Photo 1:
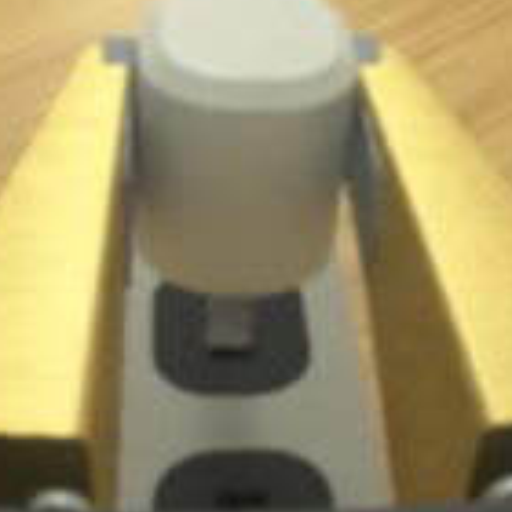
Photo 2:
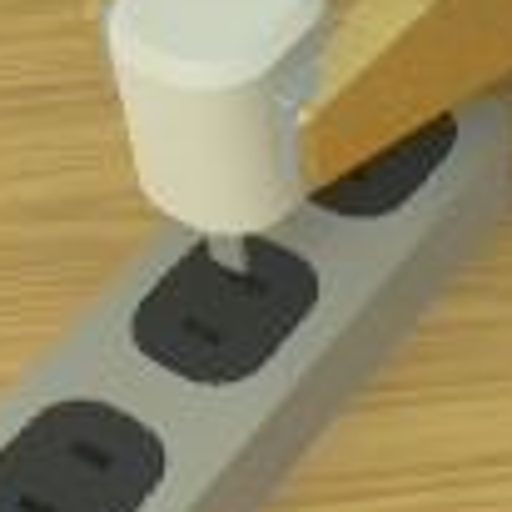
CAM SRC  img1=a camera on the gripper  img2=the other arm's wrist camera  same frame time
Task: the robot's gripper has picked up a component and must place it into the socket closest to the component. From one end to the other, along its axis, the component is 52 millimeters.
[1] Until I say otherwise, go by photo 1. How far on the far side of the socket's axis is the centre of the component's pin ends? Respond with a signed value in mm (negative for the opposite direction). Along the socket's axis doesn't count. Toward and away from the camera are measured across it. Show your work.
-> Photo 1: tip at (226, 315), socket at (229, 325)
Photo 2: tip at (253, 239), socket at (225, 305)
Let g be the gap along the axis, d the offset away from photo 1's camera, and s the offset to the right in photo 1
s ≈ -0.6 mm
In photo 1 it looks 1.5 mm out along the axis: 0.7 g + 0.71 d = 1.5
In photo 2 it looks 10.1 mm out along the axis: 0.64 g - 0.52 d + 0.57 s = 10.1
Solving: g = 10.0 mm, d = -7.8 mm
So: -7.8
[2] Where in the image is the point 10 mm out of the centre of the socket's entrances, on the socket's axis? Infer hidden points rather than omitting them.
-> (231, 282)
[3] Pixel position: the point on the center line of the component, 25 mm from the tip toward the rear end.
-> (236, 191)
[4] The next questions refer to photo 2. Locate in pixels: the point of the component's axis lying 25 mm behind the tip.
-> (235, 131)
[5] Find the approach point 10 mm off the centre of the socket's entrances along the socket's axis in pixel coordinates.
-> (220, 266)
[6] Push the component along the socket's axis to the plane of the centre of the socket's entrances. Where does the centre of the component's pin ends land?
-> (258, 278)
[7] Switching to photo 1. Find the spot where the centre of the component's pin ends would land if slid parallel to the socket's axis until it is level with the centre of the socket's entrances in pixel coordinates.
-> (224, 358)
